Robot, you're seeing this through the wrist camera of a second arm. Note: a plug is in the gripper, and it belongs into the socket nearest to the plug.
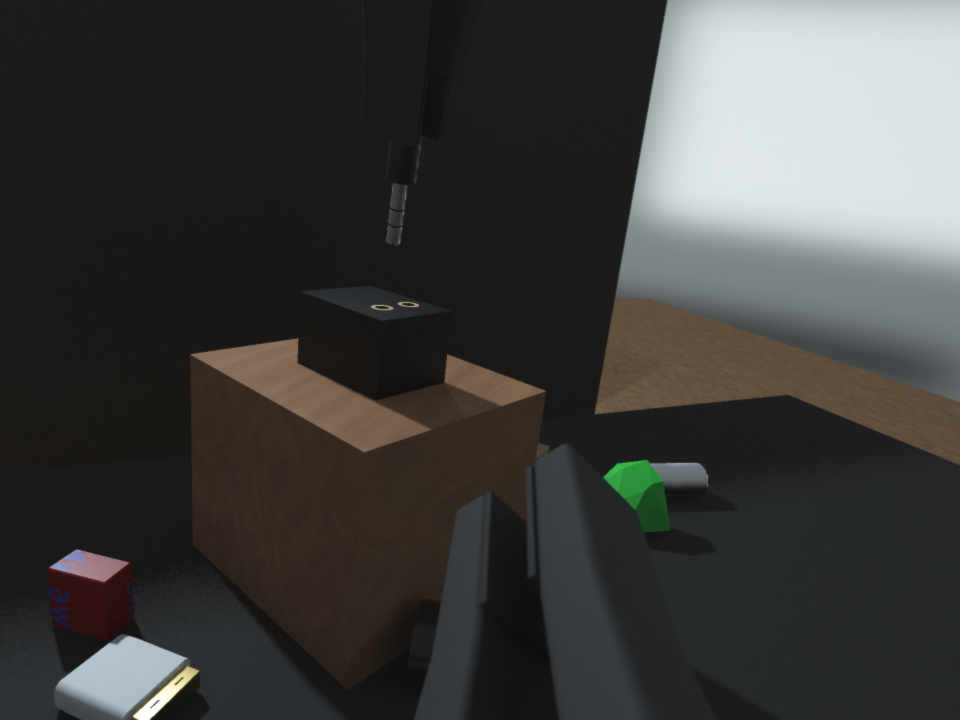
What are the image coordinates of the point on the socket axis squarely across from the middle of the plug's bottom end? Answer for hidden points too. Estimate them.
(386, 243)
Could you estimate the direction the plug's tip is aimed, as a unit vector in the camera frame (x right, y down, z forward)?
[-0.19, 0.84, 0.51]
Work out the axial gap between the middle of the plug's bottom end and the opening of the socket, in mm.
29.9
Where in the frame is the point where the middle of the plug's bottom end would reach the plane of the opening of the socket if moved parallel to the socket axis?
(388, 307)
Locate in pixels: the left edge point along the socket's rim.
(375, 307)
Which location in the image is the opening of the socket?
(382, 307)
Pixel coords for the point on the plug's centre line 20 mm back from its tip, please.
(398, 201)
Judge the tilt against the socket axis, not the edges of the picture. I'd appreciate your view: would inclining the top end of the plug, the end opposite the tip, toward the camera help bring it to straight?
No
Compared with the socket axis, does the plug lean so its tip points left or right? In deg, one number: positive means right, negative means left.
-2
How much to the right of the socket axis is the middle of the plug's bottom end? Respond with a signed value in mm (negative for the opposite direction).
2.8
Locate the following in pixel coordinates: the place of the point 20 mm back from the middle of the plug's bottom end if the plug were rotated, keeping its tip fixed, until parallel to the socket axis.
(396, 199)
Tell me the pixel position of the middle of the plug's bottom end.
(392, 243)
